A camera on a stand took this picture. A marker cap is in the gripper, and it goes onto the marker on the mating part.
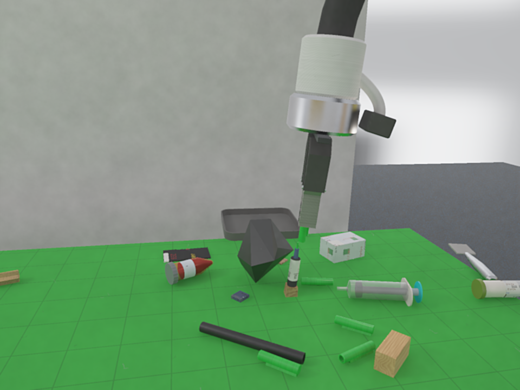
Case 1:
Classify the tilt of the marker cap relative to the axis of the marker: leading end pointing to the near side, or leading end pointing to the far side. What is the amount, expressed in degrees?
Hard to tell from this view: somewhere between 24° to the near side and 11° to the far side. A closer look or another angle would help.
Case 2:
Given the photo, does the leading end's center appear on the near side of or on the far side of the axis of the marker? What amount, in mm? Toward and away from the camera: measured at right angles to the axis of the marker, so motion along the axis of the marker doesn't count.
Hard to tell from this view: somewhere between 10.0 mm to the near side and 6.0 mm to the far side. I'd look again from closer, or from another side.
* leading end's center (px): (301, 241)
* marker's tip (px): (297, 242)
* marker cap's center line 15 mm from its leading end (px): (303, 230)
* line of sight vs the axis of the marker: 69°
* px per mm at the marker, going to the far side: 0.3
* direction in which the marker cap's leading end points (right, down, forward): [-0.11, 0.95, 0.29]
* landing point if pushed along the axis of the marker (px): (301, 242)
